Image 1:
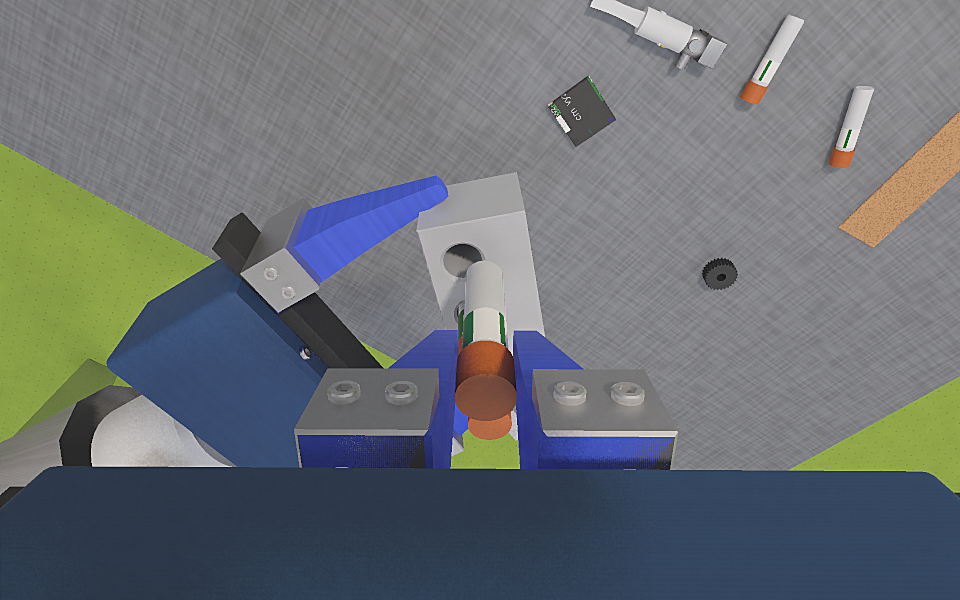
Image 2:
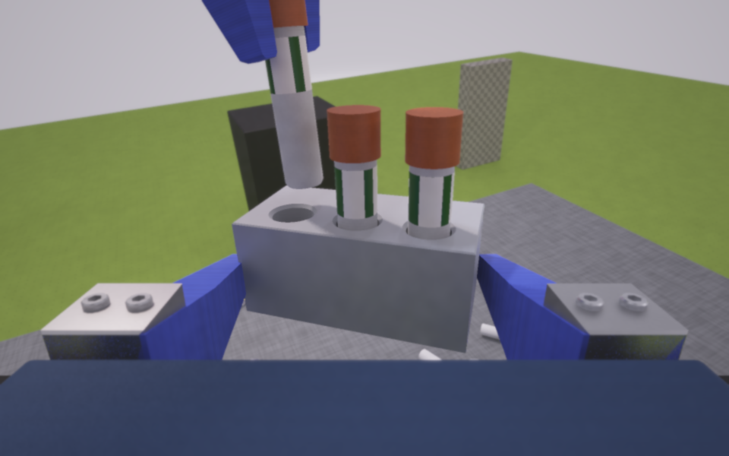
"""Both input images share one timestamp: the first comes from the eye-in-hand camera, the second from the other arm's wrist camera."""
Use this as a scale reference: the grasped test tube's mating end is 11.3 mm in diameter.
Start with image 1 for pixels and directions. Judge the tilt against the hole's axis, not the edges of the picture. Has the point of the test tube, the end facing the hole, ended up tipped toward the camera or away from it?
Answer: Away from it
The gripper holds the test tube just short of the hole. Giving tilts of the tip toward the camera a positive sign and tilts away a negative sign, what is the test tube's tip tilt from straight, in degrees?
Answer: -2.9°
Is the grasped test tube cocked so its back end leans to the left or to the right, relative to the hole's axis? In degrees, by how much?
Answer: Left, 1.4 degrees
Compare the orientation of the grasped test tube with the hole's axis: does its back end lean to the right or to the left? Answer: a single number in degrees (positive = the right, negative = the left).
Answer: -1.4
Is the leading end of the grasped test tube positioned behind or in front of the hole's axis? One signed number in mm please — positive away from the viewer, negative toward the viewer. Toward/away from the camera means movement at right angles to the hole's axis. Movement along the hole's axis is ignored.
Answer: +1
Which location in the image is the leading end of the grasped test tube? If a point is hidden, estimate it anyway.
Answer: [484, 275]
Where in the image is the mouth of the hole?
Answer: [462, 262]
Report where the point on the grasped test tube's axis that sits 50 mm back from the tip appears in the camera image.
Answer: [485, 385]
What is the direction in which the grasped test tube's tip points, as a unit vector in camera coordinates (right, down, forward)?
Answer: [0.00, -0.53, 0.85]
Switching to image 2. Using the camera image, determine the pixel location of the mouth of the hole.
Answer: [292, 212]
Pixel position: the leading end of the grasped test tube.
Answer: [304, 183]
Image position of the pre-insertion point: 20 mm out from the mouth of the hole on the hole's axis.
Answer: [285, 145]
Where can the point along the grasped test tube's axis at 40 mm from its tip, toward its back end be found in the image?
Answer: [283, 37]
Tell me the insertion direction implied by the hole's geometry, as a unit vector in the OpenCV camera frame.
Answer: [0.02, 0.90, 0.43]
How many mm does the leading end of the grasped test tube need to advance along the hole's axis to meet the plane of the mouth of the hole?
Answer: 7 mm
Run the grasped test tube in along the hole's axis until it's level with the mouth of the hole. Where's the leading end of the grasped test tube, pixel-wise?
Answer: [306, 205]
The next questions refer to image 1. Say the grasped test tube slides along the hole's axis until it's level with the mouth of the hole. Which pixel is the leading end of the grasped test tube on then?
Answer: [483, 263]
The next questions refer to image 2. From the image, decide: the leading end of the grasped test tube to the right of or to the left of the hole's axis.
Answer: Right
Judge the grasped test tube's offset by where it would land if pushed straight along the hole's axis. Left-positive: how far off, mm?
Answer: -4 mm
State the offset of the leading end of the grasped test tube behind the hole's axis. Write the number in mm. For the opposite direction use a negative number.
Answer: +5
